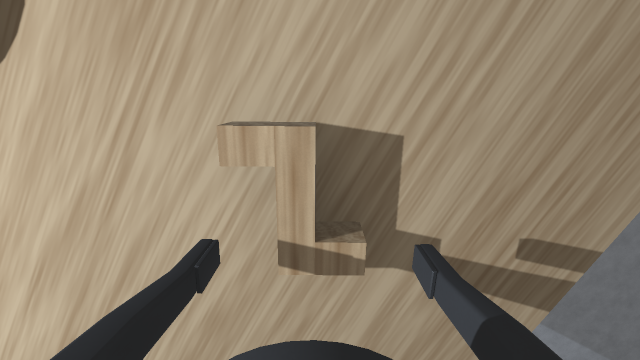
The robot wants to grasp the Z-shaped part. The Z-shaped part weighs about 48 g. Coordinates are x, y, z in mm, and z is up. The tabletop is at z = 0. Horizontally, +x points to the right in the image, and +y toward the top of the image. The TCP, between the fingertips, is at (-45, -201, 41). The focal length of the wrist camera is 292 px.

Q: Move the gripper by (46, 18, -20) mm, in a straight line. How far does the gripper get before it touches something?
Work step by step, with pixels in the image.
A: Path of the gripper's tip: (316, 253) to (399, 205)
Height above the table: 41 mm to 21 mm
After 34 mm, a finger hits the Z-shaped part at (277, 230).
Answer: About 34 mm
